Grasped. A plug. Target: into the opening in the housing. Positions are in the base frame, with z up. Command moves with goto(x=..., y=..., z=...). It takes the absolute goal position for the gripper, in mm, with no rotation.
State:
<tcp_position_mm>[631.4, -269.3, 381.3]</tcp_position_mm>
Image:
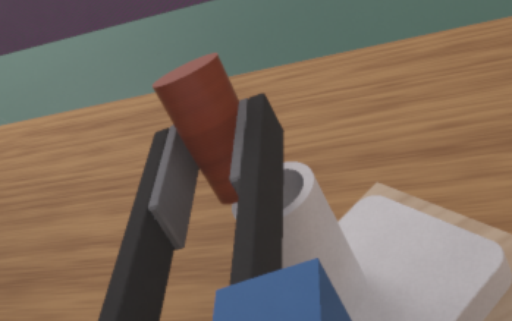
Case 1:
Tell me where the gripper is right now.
[631.4, -269.3, 381.3]

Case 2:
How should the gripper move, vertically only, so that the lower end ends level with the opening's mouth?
goto(x=631.4, y=-269.3, z=378.1)
